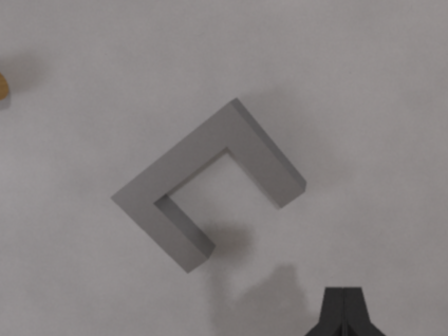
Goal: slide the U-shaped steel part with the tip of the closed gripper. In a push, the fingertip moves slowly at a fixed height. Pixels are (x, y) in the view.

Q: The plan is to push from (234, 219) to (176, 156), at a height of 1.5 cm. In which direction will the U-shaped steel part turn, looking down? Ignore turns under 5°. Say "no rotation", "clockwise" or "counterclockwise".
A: no rotation
